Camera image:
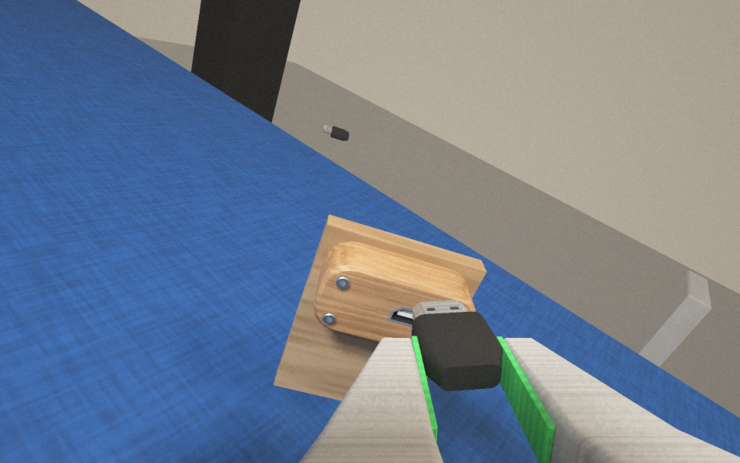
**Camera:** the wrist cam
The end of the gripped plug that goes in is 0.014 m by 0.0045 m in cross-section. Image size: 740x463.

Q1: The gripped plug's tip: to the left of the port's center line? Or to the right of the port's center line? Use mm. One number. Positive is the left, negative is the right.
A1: -6.8

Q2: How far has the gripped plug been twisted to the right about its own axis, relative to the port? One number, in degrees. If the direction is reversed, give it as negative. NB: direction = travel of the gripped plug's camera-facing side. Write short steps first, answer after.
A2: Across its tip, its midline runs from (412, 308) to (463, 306)
Matched to the port, that would run from (413, 301) to (461, 313)
So it's rolled about 18° to the left
Answer: -18

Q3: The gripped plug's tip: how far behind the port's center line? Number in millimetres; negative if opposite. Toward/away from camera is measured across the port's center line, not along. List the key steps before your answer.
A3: Tip at (438, 307), port at (415, 319)
Gap along the axis ≈ 8.9 mm
Pushed straight in, it lands at (433, 288)
Its miss has a component of 27.6 px toward the viewer
Scale that way ≈ 2.73 px/mm
Offset = 27.6 / 2.73 = 10.1 mm
Answer: -10.1

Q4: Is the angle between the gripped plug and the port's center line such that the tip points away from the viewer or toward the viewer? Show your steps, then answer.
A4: If it were straight, the gripped plug would be seen about 39° from end-on
It's seen about 35° from end-on
Its back end leans 39 - 35 = 4° toward the viewer, so its tip points away from the viewer
Answer: Away

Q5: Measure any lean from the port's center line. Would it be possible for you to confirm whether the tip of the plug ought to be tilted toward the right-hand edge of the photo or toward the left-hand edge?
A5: It ought to be tilted toward the right-hand edge.

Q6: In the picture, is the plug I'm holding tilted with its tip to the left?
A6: Yes

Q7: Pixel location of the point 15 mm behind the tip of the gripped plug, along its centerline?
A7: (453, 341)

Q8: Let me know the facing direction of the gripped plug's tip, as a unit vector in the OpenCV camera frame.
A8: [-0.10, -0.37, 0.92]

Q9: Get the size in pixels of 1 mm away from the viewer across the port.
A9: 2.6

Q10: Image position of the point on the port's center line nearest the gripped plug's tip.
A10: (418, 339)
